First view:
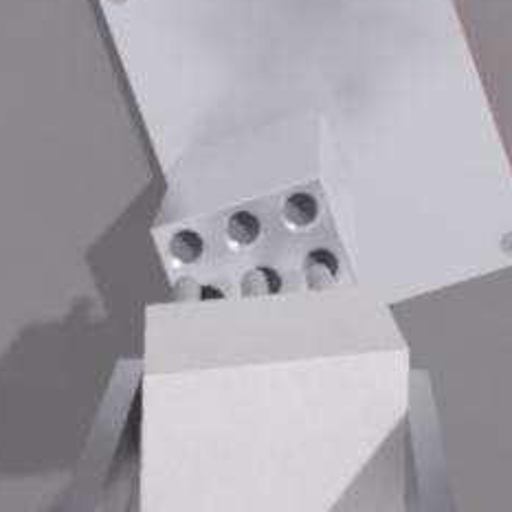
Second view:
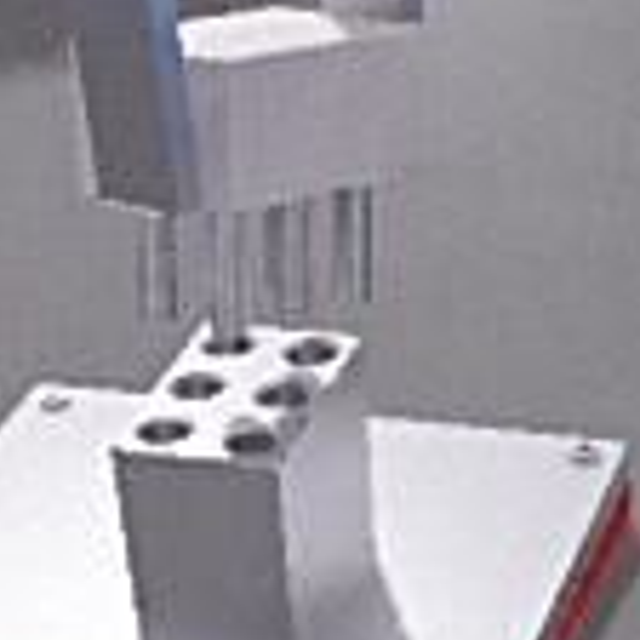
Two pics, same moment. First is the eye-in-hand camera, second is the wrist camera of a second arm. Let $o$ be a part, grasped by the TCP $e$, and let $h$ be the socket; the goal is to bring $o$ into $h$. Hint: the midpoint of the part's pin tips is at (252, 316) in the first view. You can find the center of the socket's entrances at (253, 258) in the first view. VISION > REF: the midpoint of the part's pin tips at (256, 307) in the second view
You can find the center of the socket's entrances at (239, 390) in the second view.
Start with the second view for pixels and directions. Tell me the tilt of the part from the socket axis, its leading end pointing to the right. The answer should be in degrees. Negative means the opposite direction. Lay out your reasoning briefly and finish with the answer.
Leading end at (256, 307)
30 mm back along its center line: (253, 55)
If it were straight, that would be at (234, 70)
The difference has a component of 21.3 px to the right
At about 8.29 px/mm, that's 21.3 / 8.29 = 2.6 mm
Its back end leans asin(2.6 / 30) = 5° that way, so its leading end points to the left
Answer: -5
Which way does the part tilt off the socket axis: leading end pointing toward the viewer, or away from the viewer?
Toward
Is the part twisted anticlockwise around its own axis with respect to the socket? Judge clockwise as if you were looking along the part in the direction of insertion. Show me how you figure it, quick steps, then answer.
Across its leading end, its midline runs from (212, 298) to (301, 316)
Matched to the socket, that would run from (201, 303) to (312, 312)
So it's rolled about 21° clockwise
Answer: No
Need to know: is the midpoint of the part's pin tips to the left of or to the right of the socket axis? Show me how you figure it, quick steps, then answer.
Leading end at (256, 307), socket at (239, 390)
Gap along the axis ≈ 11.9 mm
Pushed straight in, it lands at (264, 393)
Its miss has a component of 24.8 px to the right
Scale that way ≈ 7.58 px/mm
Offset = 24.8 / 7.58 = 3.3 mm
Answer: Right
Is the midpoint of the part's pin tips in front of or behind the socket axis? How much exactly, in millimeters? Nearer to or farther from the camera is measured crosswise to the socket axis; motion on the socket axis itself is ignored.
In front, 1.5 mm
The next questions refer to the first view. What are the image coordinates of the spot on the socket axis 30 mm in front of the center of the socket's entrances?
(233, 373)
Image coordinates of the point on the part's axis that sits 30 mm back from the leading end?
(276, 442)
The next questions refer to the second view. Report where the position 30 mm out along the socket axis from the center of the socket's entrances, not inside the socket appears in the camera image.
(216, 166)
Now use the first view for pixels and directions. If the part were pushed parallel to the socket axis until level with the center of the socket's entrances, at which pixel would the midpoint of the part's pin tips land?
(258, 275)
